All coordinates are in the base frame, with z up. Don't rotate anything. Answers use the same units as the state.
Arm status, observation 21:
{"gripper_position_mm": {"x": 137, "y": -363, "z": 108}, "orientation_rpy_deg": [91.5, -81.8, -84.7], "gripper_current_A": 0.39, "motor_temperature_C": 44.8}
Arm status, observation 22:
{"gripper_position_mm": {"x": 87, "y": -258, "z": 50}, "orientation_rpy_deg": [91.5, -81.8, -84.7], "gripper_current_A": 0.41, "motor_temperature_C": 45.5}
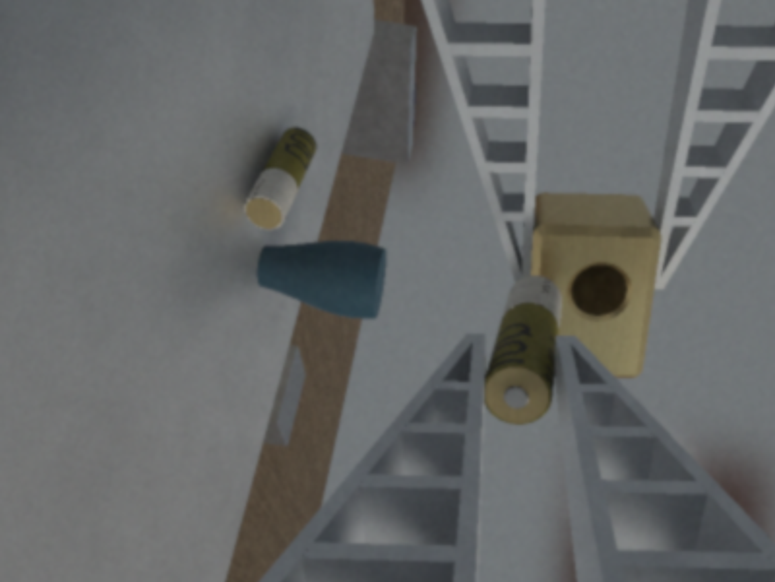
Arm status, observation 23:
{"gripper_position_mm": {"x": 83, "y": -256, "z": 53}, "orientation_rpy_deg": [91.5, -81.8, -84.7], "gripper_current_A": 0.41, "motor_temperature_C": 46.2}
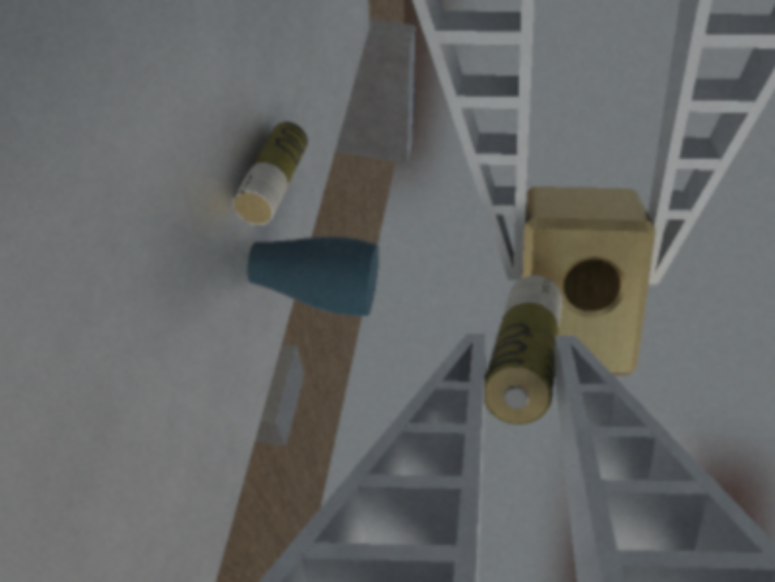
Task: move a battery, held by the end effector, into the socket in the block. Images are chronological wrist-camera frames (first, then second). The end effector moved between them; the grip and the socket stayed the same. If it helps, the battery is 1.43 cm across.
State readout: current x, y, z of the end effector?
{"x": 83, "y": -256, "z": 53}

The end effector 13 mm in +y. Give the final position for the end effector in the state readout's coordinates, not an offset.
{"x": 83, "y": -243, "z": 53}
